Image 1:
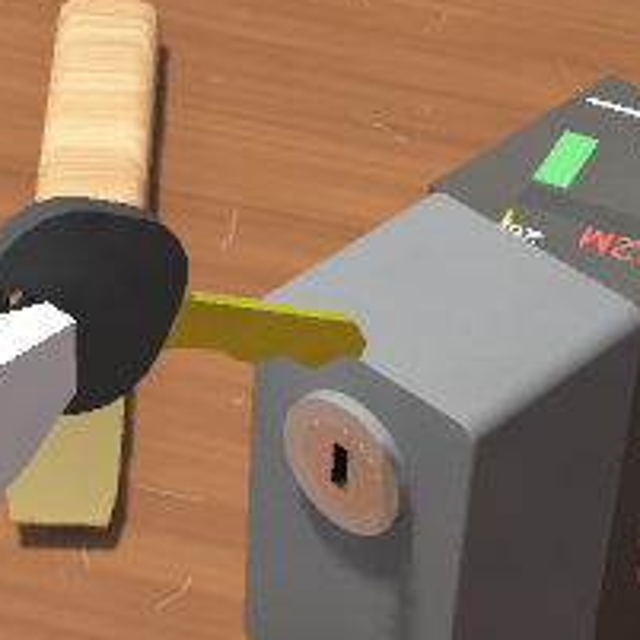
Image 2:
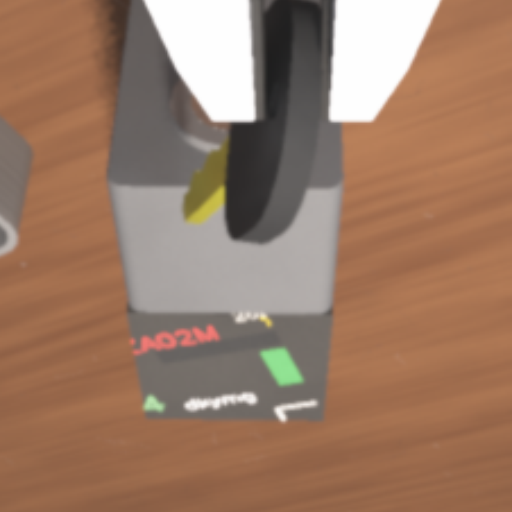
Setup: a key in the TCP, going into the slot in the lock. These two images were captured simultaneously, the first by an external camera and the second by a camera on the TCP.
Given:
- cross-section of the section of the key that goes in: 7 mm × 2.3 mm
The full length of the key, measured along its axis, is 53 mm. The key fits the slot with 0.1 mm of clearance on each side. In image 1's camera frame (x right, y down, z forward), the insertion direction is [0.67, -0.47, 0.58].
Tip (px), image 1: [358, 345]
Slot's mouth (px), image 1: [340, 467]
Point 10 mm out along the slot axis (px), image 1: [285, 504]
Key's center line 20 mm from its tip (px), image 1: [224, 328]
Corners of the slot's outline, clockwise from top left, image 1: [334, 441], [348, 450], [345, 493], [331, 483]
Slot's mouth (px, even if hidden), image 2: [231, 101]
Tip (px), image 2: [190, 203]
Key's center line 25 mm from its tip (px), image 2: [233, 160]
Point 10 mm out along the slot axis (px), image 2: [230, 53]
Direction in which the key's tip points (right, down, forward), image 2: [-0.30, 0.14, 0.94]
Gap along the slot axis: 4.0 mm
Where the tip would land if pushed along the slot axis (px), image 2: [192, 221]
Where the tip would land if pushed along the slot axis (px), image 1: [381, 331]
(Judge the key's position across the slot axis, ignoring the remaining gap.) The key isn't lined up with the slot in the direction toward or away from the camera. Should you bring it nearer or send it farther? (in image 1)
Farther
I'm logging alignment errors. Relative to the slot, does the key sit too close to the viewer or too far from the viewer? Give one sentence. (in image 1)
It sits too close to the viewer.
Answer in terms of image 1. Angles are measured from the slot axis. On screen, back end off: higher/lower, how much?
Higher, 29.4°
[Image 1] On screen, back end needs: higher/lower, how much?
Lower, 29.4°
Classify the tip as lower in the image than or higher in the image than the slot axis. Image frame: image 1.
Higher
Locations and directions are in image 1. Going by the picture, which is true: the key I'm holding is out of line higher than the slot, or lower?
higher
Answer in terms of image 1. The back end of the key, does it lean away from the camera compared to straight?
No
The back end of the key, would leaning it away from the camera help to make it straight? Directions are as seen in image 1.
Yes
